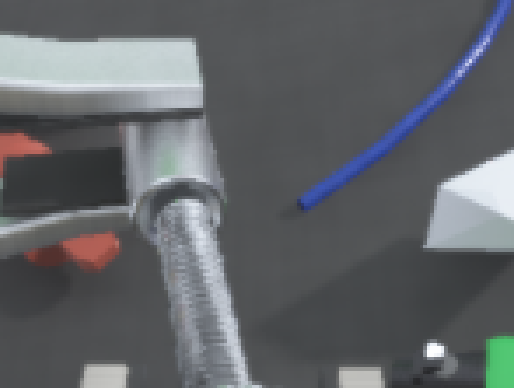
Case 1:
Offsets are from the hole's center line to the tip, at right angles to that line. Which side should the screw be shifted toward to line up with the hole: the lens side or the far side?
the far side
